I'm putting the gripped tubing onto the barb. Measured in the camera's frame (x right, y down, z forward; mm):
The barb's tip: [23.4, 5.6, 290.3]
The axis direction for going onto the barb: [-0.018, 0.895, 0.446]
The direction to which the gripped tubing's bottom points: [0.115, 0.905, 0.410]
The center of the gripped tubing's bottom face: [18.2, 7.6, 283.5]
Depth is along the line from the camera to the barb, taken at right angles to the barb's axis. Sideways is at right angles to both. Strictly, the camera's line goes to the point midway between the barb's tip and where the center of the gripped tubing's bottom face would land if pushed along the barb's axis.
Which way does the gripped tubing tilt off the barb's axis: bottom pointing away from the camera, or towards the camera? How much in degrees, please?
towards, 1.4°
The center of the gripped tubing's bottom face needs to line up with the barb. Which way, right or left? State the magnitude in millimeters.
right, 5 mm
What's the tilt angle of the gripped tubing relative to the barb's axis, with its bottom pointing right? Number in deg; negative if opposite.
7.8
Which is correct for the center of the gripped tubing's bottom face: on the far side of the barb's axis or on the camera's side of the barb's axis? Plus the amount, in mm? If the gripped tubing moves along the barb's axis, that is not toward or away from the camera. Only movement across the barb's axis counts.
camera's side, 7 mm
